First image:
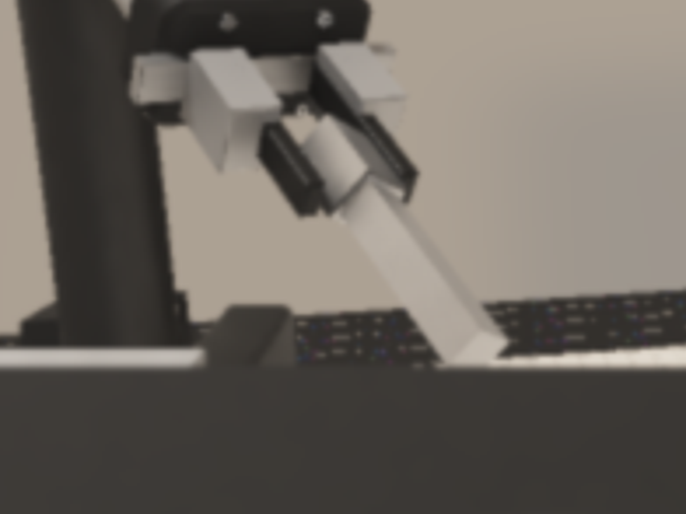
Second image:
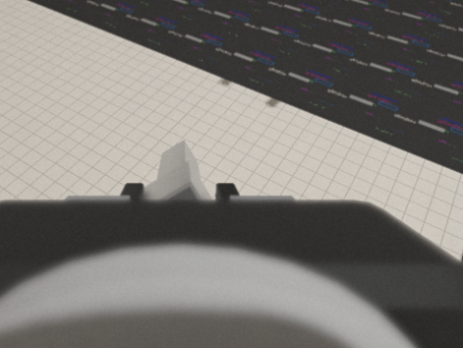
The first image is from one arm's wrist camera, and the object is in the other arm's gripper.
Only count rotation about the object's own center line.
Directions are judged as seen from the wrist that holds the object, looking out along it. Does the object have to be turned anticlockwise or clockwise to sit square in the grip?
clockwise
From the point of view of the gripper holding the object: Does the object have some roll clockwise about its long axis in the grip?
no
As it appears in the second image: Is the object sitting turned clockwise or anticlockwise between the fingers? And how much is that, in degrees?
31.5° anticlockwise
